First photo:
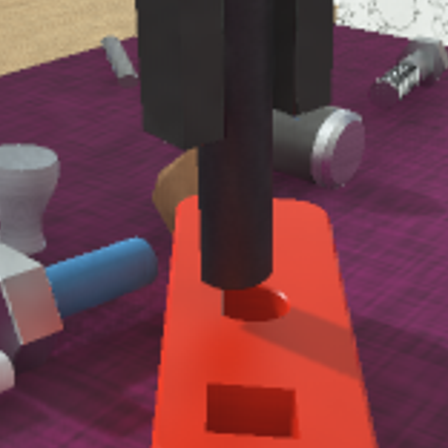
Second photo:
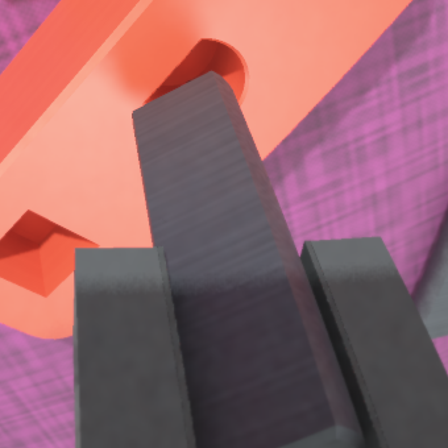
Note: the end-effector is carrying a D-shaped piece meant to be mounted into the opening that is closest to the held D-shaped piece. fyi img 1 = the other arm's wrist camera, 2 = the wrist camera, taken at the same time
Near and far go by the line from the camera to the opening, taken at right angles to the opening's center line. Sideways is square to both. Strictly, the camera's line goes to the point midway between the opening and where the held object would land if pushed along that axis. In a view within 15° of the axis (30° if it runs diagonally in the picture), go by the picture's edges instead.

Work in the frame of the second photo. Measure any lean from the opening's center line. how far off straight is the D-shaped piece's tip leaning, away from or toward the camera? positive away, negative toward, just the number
+4°
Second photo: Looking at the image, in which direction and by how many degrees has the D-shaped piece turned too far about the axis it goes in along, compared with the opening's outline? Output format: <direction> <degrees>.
clockwise 21
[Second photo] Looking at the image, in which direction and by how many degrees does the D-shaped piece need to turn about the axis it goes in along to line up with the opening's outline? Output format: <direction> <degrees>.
counterclockwise 21
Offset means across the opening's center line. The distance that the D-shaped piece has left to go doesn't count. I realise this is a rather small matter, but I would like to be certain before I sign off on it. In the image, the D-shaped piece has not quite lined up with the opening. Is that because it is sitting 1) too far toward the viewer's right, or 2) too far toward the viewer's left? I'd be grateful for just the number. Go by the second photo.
2
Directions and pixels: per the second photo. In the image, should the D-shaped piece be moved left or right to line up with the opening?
Right
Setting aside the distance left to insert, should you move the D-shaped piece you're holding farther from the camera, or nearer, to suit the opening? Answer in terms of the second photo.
Farther
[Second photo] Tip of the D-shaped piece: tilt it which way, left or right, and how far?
5° to the left
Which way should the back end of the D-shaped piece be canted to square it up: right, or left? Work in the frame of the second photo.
It should be canted right.
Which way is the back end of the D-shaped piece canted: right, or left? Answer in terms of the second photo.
It's canted left.
